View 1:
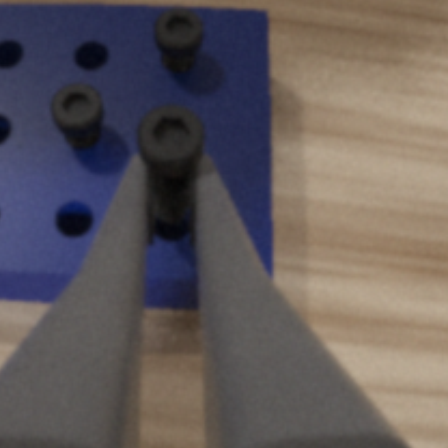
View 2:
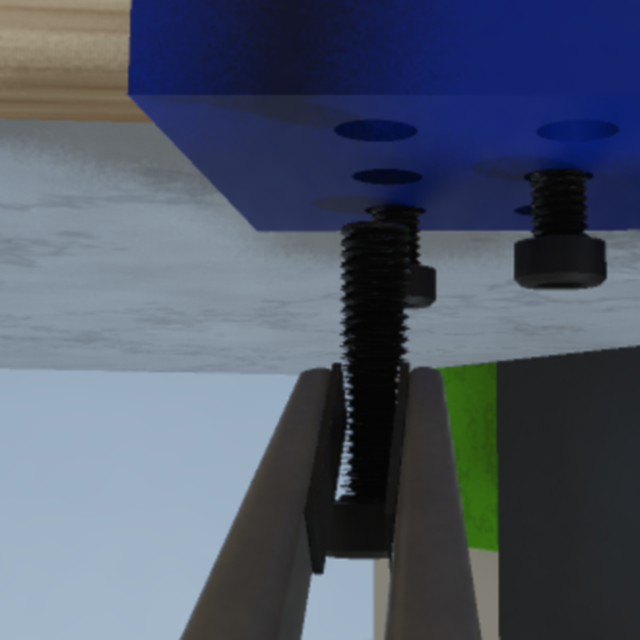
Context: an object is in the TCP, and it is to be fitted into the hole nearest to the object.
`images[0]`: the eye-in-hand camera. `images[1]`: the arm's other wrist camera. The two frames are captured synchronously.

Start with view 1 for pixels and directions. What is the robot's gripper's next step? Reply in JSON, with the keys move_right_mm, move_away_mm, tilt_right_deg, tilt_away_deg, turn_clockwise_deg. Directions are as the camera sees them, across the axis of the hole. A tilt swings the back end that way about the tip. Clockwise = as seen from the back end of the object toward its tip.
{"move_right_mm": 0.0, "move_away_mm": 0.2, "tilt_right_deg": 0, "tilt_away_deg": 0, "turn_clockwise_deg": 0}
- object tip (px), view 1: [171, 206]
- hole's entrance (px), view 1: [171, 223]
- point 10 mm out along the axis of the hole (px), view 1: [171, 202]
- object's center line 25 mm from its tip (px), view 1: [170, 139]
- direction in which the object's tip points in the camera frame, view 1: [-0.01, 0.41, 0.91]
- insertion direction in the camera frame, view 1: [-0.01, 0.41, 0.91]
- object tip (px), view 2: [375, 226]
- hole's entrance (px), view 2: [376, 131]
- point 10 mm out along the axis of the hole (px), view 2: [375, 245]
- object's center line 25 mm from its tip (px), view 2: [374, 527]
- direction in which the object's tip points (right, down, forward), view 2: [-0.01, -0.99, 0.14]
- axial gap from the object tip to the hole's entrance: 8 mm
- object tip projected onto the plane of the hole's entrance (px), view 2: [375, 130]
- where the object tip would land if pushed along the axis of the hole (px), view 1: [171, 224]
